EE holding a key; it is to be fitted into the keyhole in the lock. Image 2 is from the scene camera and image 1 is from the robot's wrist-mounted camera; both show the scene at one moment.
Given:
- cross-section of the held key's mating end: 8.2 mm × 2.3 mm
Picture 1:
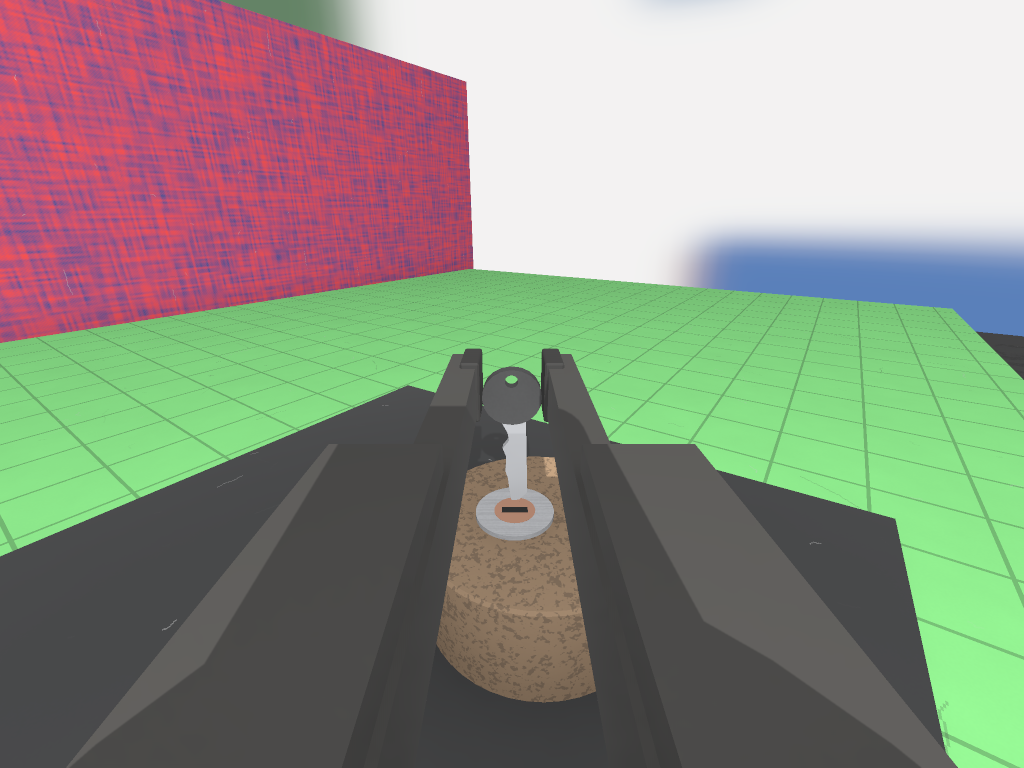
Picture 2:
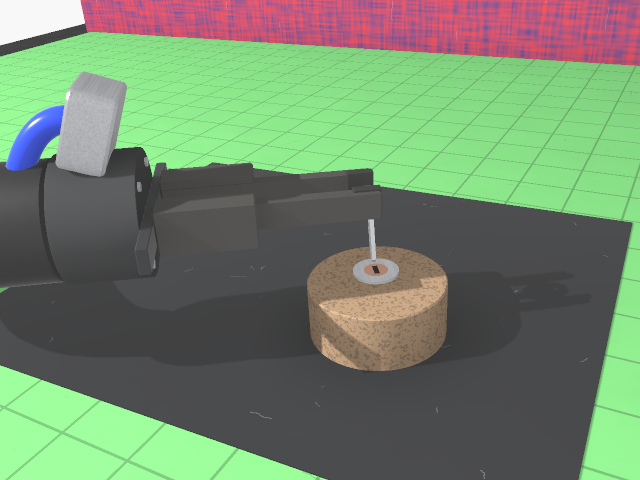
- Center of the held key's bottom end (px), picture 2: (373, 261)
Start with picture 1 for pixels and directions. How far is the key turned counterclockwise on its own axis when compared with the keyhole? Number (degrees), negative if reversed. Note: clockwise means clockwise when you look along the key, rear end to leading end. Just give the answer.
0
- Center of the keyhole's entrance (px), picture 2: (375, 269)
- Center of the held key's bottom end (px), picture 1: (515, 497)
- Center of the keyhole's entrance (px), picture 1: (514, 509)
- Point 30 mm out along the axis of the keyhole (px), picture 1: (514, 432)
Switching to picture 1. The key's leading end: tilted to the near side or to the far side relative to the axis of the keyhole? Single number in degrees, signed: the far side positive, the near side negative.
2
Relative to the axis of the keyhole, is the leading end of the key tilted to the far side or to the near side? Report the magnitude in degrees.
Far side, 2°
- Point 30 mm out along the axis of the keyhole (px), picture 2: (375, 223)
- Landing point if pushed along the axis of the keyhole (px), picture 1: (515, 512)
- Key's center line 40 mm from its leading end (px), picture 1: (511, 389)
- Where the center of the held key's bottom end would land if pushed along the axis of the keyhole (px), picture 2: (373, 270)
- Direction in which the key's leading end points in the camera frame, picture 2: [0.09, 0.88, 0.46]
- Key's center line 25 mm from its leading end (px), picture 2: (370, 222)
